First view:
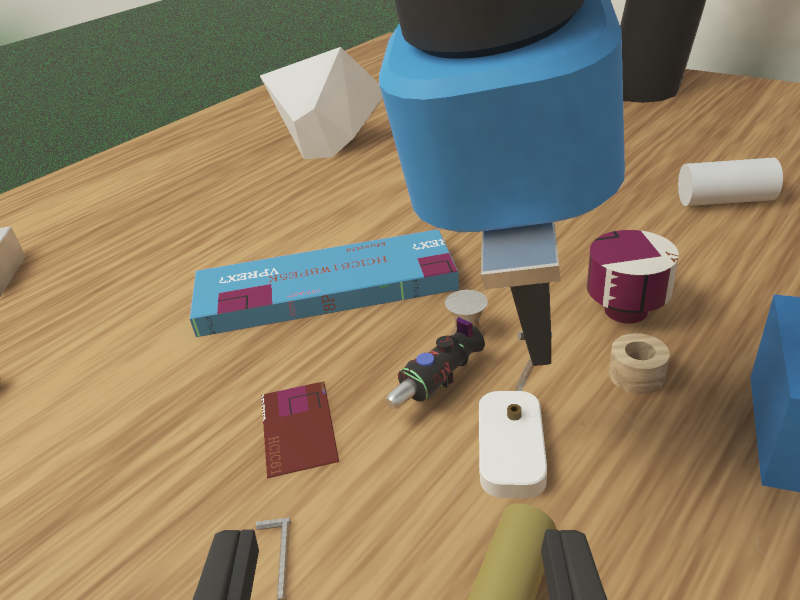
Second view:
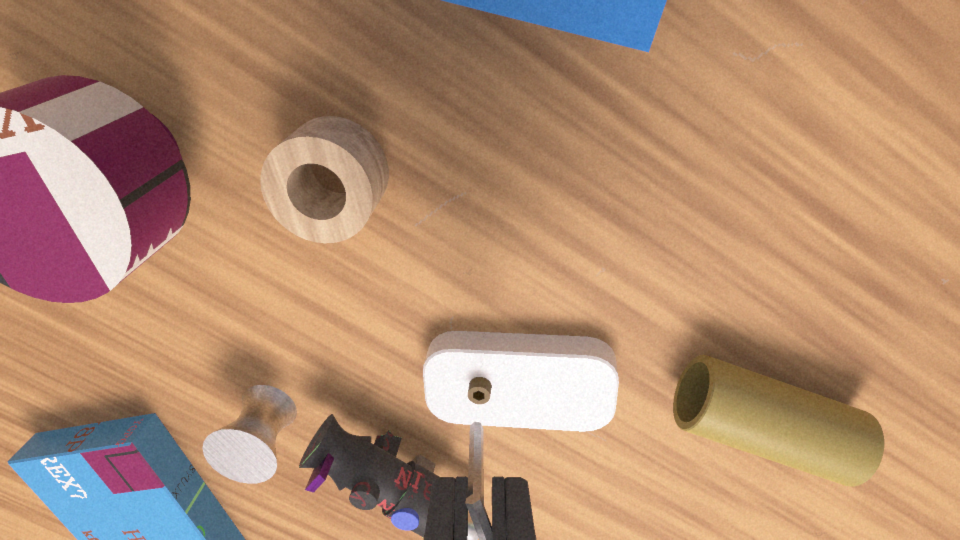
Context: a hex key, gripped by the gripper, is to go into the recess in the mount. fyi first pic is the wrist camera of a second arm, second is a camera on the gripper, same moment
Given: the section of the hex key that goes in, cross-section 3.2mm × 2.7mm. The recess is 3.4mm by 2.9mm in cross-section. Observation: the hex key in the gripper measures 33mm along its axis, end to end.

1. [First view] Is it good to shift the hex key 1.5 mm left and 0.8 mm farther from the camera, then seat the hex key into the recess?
Not yet. Swing the hex key's back end 18° left and 6° farther from the camera, pivoting on its tip. Twist it 18° clockwise, as seen from its back end. Then make that move, and push it straight in.
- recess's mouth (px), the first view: [514, 408]
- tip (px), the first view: [518, 388]
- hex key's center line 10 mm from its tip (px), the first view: [526, 372]
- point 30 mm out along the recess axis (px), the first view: [514, 352]
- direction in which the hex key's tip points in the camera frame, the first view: [-0.21, 0.71, 0.68]
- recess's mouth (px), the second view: [478, 395]
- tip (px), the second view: [476, 426]
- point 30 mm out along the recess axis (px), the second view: [462, 493]
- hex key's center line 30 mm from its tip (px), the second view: [475, 502]
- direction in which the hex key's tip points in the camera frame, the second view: [0.00, -0.21, 0.98]
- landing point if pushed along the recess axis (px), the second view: [482, 391]
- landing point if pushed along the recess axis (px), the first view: [517, 410]
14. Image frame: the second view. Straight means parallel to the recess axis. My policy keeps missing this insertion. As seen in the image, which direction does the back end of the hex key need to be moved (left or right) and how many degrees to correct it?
Left, 4 degrees
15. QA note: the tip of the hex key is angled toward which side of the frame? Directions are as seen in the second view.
Left
